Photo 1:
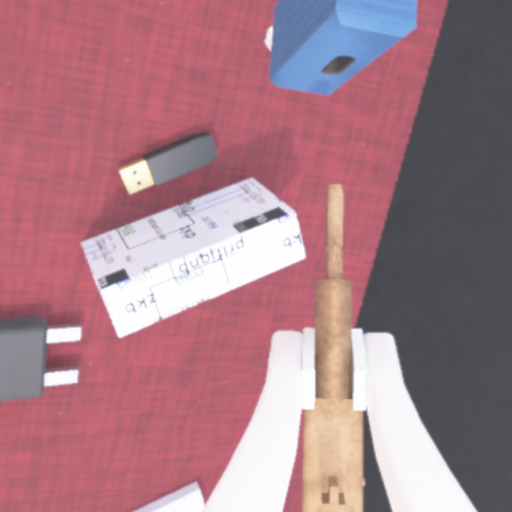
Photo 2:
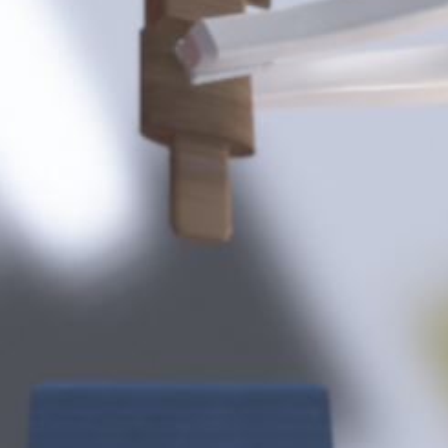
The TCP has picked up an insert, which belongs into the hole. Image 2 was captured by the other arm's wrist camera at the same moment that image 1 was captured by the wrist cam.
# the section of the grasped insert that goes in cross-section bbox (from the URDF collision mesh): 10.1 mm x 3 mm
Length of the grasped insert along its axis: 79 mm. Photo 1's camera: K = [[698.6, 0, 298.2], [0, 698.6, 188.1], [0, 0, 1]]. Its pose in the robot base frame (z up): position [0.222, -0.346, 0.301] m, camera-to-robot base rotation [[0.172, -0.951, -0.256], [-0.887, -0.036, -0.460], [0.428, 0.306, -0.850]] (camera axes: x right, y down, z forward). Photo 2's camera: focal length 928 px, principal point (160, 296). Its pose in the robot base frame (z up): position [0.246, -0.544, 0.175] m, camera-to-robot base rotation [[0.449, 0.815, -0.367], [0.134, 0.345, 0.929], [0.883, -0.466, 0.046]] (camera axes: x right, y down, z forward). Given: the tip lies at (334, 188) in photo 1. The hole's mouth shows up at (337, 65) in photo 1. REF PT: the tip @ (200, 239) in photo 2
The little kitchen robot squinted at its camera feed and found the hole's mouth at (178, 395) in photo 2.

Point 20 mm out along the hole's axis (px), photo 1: (332, 161)
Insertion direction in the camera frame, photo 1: [0.06, -0.98, 0.19]
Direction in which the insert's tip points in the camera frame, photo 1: [0.02, -0.99, 0.17]
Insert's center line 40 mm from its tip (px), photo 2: (195, 33)
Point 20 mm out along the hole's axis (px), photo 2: (176, 270)
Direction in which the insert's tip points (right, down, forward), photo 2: [0.01, 0.91, -0.41]
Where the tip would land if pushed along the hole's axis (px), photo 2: (204, 397)
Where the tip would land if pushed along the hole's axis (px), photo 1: (341, 58)

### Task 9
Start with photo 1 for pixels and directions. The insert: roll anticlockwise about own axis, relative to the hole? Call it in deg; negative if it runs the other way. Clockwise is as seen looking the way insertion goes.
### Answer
20

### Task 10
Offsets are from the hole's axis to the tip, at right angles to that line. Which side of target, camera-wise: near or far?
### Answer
Near.

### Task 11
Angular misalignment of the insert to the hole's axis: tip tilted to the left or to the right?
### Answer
Left

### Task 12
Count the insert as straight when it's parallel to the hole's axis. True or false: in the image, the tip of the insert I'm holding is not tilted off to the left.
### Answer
False

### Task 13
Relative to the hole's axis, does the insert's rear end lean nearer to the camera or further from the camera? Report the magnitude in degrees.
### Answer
Further, 1°

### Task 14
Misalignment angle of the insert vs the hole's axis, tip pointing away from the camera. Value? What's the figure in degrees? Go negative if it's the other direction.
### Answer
-1

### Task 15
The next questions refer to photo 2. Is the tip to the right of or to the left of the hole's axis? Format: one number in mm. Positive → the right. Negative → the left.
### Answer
4

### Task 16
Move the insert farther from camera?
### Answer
No

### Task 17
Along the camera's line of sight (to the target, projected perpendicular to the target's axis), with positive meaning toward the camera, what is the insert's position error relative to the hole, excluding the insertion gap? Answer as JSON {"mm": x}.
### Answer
{"mm": -1}
